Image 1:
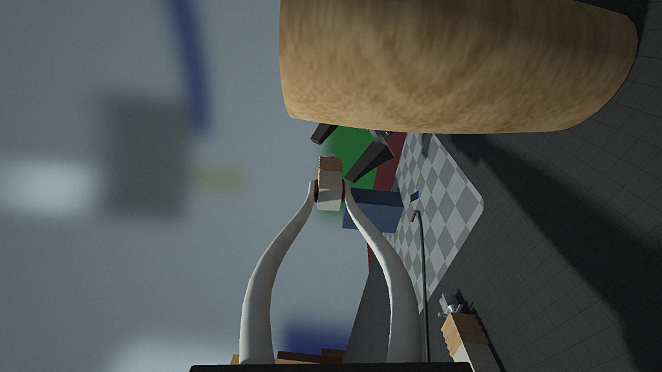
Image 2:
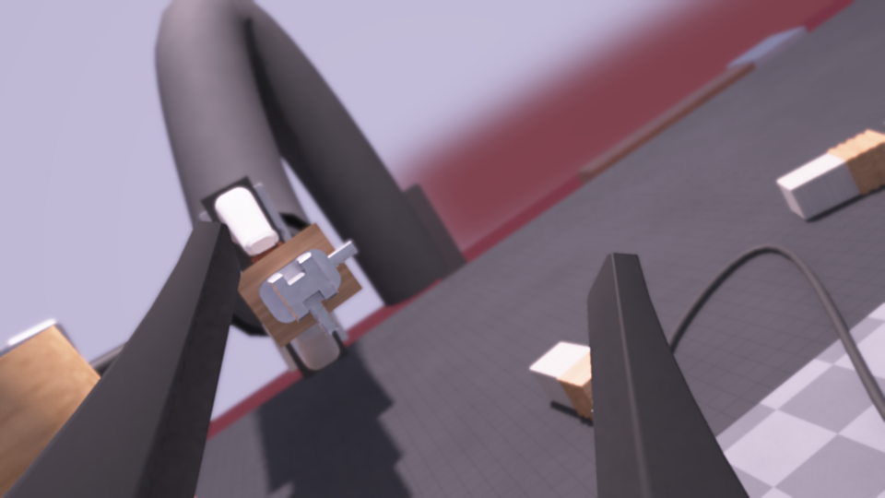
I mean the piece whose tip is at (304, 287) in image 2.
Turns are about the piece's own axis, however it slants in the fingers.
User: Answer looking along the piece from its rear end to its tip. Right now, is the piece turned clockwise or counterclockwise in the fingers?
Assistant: Clockwise

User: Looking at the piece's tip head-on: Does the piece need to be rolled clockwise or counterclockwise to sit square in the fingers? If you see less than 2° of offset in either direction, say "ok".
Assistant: Clockwise

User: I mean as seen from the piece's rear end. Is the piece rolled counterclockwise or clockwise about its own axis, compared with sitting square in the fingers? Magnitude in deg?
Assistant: Clockwise, 6°

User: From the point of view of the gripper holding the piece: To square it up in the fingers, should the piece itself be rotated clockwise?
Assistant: No

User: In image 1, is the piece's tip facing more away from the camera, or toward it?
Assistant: Away
